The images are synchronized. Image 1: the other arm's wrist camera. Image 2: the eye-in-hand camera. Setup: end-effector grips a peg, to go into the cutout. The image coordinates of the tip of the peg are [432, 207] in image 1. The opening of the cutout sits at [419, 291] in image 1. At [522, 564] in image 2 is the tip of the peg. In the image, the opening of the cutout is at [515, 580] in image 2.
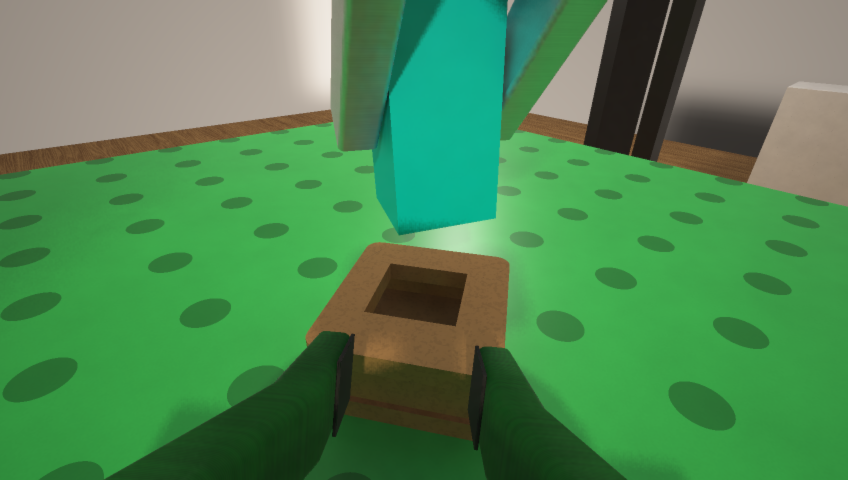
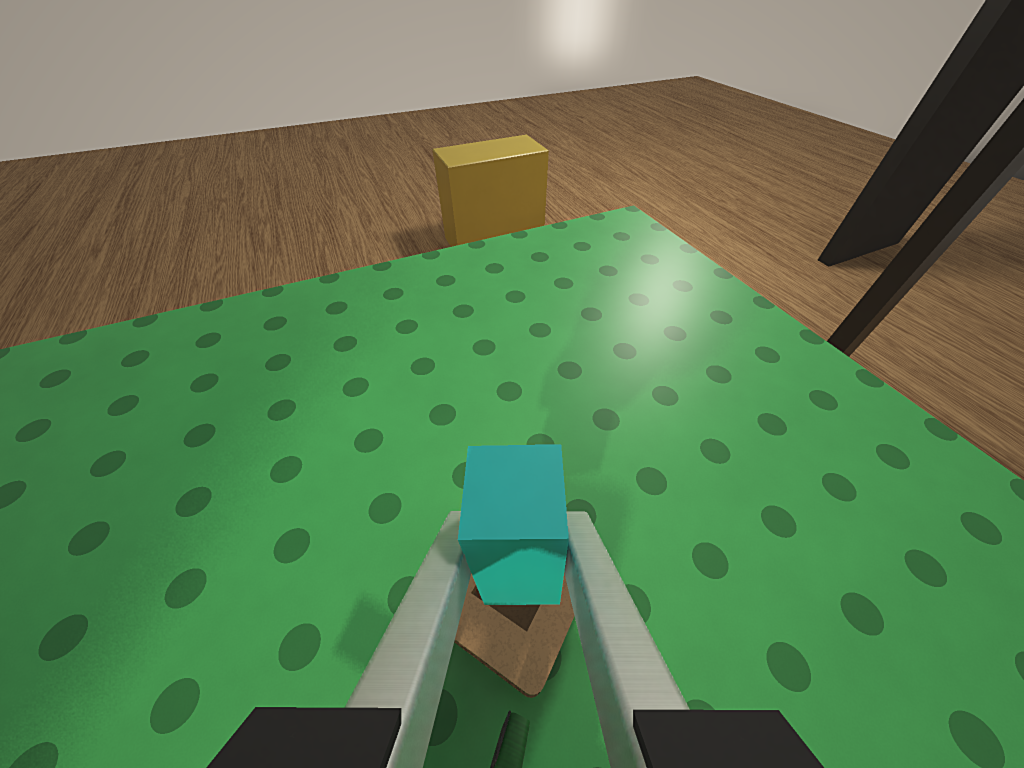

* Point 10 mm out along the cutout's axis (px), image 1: [419, 268]
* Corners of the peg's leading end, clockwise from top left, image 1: [376, 197], [457, 185], [495, 218], [398, 235]
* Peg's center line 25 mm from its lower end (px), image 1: [430, 129]
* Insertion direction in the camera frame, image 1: [-0.02, 0.88, 0.47]
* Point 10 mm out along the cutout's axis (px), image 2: [515, 575]
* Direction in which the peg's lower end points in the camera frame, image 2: [0.04, 0.68, 0.73]
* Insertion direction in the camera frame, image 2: [0.00, 0.66, 0.75]
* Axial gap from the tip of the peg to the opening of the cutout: 34.7 mm
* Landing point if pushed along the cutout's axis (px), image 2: [521, 586]
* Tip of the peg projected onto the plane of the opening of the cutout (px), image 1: [429, 293]
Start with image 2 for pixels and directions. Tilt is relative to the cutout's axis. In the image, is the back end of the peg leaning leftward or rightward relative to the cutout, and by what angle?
Leftward, 3°
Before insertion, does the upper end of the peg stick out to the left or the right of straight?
left
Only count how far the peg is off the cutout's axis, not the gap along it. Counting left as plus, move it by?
3.0 mm
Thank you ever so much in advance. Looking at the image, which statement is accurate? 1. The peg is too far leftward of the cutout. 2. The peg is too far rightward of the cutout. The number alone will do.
2
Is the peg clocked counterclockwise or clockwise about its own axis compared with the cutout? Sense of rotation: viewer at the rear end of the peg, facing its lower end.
Counterclockwise
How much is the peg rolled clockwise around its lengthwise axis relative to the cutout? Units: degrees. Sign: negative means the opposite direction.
-30
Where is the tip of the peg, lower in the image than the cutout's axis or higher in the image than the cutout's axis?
Lower
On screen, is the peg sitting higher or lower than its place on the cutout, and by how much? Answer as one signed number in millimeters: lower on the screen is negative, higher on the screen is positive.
-2.5 mm
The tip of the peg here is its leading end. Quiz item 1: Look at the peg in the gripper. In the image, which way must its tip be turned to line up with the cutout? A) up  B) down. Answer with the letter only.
A
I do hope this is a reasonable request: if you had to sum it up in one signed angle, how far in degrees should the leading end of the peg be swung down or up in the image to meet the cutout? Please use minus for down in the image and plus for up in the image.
+2°
